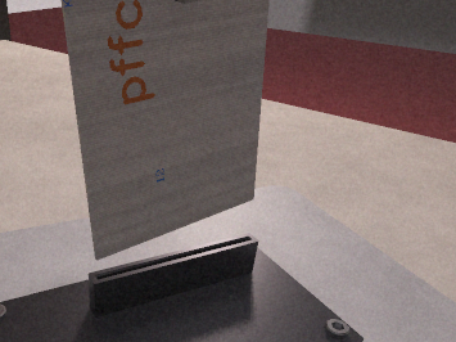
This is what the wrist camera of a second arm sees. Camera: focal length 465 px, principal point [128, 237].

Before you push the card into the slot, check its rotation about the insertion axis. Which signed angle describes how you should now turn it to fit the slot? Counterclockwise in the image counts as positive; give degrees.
-7°

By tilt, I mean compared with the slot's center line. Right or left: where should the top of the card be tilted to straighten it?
right

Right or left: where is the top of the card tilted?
left

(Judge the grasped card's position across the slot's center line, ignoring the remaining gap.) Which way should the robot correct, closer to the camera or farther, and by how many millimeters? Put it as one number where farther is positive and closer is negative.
+9.4 mm

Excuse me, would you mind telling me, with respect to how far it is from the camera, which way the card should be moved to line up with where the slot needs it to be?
Farther from the camera
